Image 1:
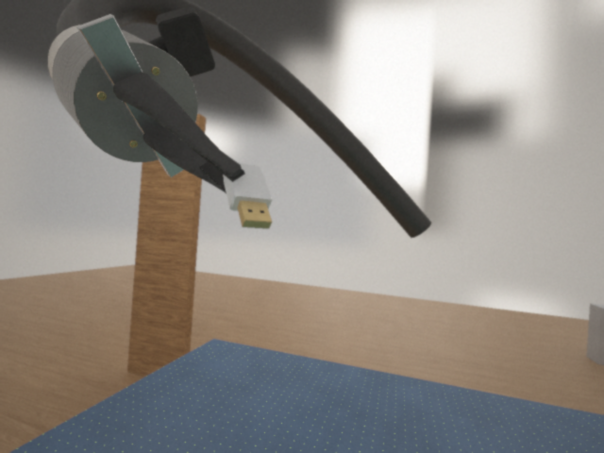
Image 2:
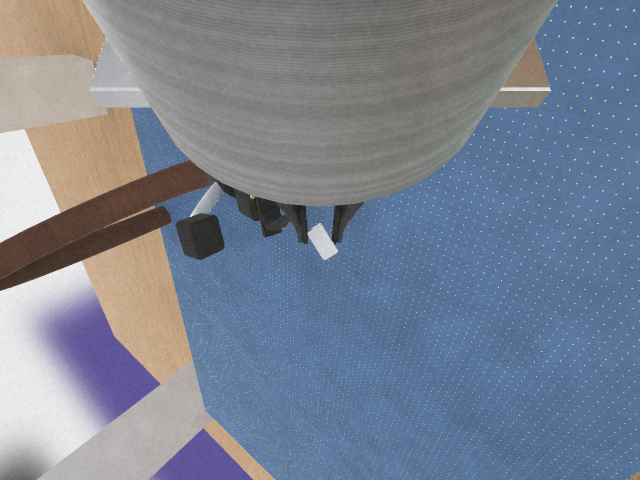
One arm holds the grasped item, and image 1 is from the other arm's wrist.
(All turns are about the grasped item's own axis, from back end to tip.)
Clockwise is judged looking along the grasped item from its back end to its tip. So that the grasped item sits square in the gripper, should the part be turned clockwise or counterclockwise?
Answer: clockwise
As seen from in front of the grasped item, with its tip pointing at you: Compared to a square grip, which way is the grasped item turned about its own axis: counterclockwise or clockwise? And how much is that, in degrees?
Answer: clockwise, 32 degrees
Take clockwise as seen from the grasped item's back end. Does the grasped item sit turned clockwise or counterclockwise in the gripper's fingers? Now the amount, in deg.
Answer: counterclockwise, 32 degrees
